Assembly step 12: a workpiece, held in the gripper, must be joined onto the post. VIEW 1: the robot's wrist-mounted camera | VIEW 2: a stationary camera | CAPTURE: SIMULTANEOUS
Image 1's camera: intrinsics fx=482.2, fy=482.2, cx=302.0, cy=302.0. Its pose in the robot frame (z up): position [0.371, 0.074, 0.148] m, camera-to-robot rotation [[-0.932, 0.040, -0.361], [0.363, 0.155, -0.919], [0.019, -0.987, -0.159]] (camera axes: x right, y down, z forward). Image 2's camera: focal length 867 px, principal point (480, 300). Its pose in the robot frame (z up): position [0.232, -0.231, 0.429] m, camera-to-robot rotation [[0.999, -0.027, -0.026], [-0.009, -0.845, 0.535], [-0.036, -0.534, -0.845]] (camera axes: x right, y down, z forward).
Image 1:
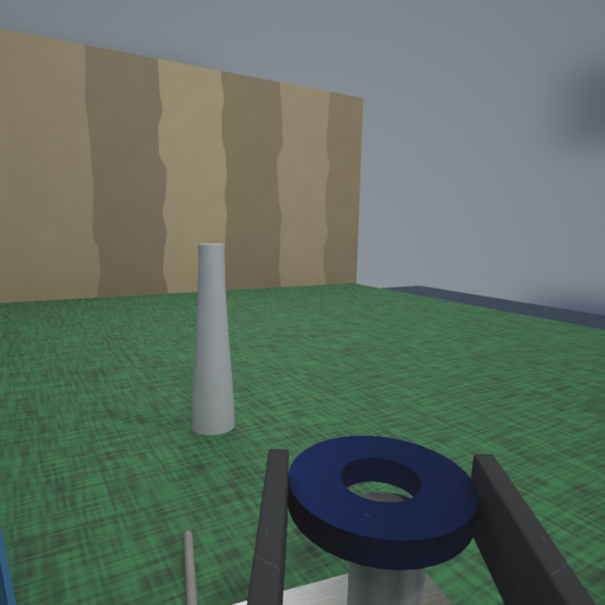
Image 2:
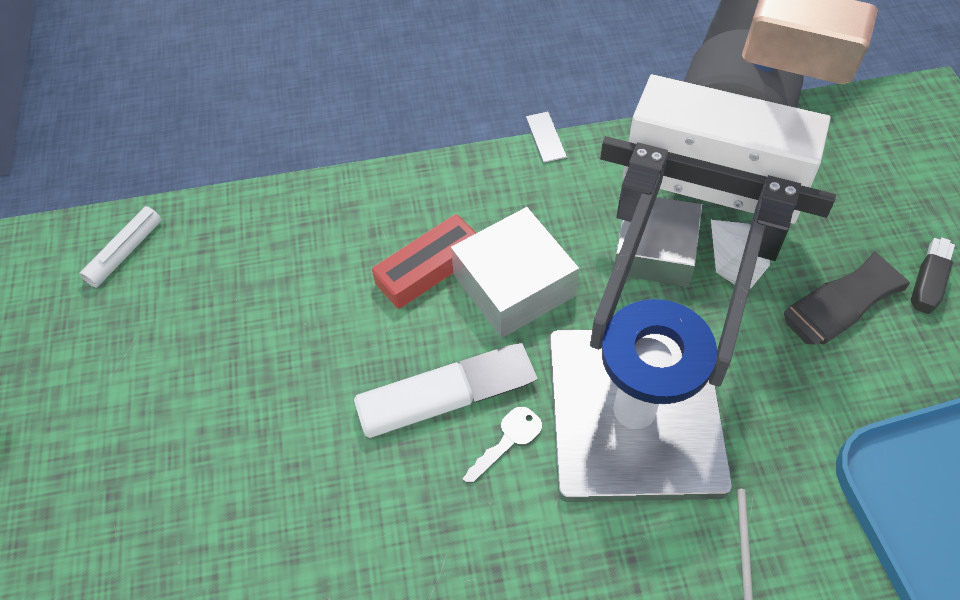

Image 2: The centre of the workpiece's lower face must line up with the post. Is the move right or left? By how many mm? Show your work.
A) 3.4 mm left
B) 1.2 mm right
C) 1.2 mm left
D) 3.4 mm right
Lower end at (657, 354), post at (648, 358)
Gap along the axis ≈ 3.4 mm
Pushed straight on, it lands at (656, 358)
Its miss has a component of 7.3 px right
Scale that way ≈ 2.17 px/mm
Offset = 7.3 / 2.17 = 3.4 mm
Answer: A
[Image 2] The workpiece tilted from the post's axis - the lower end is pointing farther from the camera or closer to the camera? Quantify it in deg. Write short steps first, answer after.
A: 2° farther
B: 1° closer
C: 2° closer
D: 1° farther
If it were straight, the workpiece would be seen about 30° from end-on
It's seen about 32° from end-on
Its top leans 32 - 30 = 2° farther from the camera, so its lower end points closer to the camera
Answer: C
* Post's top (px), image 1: (389, 513)
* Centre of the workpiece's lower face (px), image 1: (378, 503)
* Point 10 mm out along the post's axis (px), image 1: (390, 480)
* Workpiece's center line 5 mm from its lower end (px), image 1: (379, 488)
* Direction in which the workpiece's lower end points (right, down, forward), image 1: [-0.03, 0.98, 0.19]
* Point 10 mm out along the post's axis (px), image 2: (651, 347)
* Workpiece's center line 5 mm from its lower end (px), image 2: (658, 349)
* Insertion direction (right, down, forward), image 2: [0.04, 0.53, 0.84]
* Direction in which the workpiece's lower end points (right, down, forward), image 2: [0.04, 0.56, 0.83]
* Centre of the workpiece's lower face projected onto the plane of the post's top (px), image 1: (378, 514)
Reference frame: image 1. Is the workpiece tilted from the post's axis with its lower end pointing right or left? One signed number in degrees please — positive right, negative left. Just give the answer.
-1
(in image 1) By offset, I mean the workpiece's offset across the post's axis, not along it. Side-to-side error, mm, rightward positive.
-3.1 mm
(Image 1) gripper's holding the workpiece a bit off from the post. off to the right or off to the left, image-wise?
to the left
